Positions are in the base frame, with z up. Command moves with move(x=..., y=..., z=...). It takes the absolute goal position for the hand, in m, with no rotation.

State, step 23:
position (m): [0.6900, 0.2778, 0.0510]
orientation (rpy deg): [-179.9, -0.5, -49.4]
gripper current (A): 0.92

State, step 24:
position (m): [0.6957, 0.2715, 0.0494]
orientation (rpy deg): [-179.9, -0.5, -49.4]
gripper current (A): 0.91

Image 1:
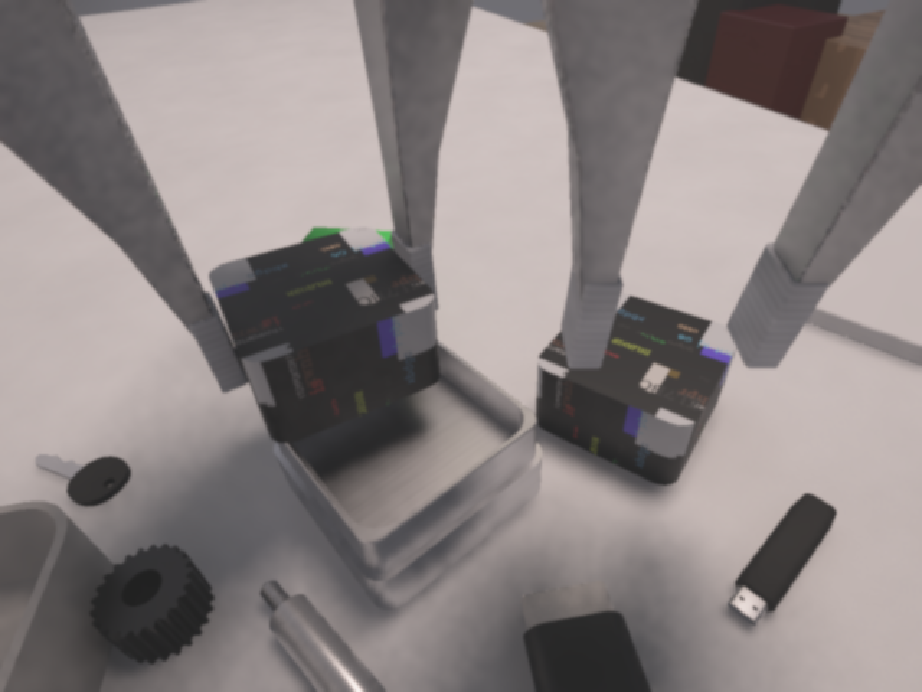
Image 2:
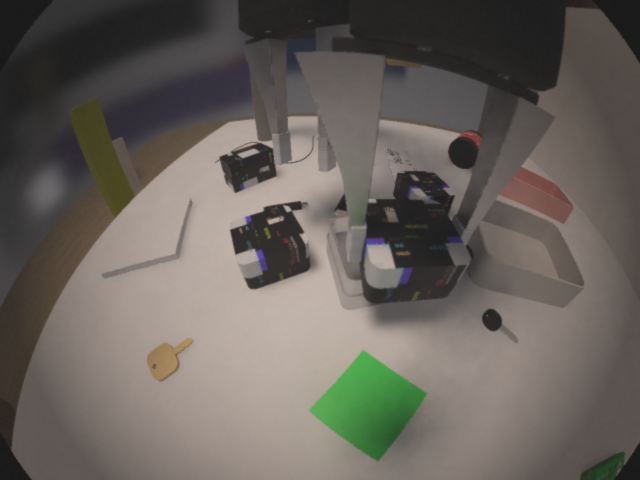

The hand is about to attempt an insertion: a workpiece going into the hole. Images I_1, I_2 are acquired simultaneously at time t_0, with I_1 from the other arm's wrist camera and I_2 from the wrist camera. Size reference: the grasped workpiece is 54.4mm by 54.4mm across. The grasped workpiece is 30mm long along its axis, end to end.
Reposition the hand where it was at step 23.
move(x=0.6900, y=0.2778, z=0.0510)
